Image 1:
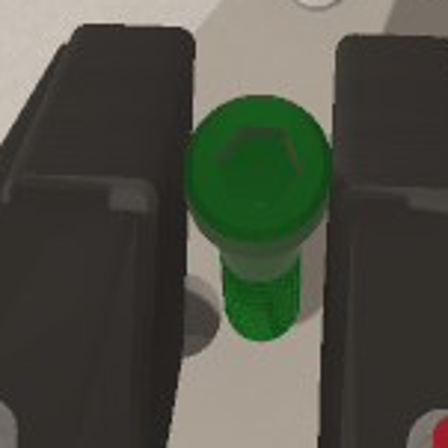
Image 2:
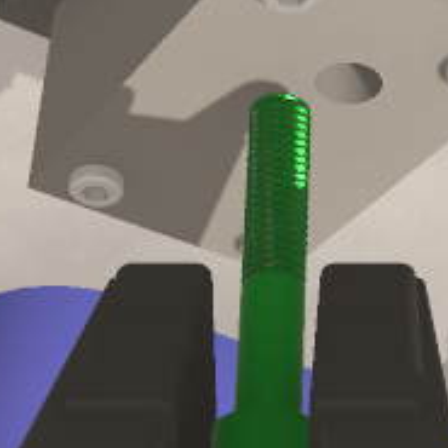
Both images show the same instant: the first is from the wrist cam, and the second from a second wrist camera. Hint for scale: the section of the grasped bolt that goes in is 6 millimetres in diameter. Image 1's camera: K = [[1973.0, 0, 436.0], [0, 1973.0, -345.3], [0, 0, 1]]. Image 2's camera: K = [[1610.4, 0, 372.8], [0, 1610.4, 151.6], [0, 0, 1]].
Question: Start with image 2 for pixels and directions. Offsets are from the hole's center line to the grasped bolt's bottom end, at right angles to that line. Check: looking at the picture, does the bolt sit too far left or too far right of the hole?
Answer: Too far left

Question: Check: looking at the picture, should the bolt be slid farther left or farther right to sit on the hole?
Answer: Farther right

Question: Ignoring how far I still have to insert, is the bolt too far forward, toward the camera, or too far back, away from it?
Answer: It's too far back.

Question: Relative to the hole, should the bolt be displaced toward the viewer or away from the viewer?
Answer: Toward the viewer
